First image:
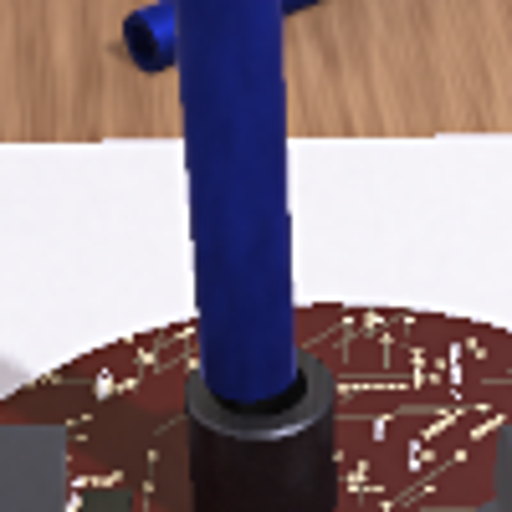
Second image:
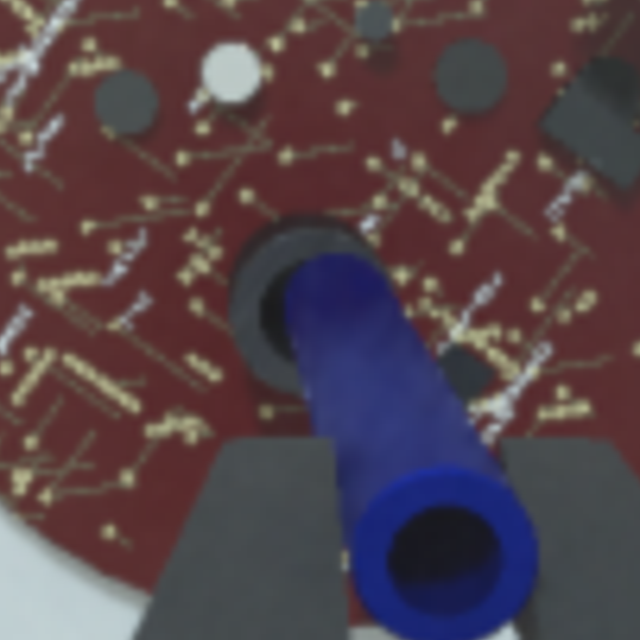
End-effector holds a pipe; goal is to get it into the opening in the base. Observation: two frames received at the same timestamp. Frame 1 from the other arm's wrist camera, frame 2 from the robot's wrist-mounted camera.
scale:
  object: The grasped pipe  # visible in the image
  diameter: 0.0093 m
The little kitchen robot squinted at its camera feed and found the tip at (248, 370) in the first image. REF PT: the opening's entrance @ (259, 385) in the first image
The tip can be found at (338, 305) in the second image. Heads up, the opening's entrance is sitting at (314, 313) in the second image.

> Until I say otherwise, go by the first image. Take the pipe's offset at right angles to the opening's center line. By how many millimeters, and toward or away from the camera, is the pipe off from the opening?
2.0 mm toward the camera.
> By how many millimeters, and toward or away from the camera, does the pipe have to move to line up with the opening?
2.0 mm away from the camera.
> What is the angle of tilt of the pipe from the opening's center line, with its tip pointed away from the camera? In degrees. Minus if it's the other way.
0
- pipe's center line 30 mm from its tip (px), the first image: (233, 107)
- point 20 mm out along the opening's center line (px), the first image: (250, 220)
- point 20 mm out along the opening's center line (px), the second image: (325, 348)
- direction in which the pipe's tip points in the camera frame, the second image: [-0.01, -0.16, 0.99]
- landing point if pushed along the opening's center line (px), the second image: (335, 299)
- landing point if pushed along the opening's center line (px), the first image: (250, 399)
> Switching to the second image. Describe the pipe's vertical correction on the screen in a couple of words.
Move it down
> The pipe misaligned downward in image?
No
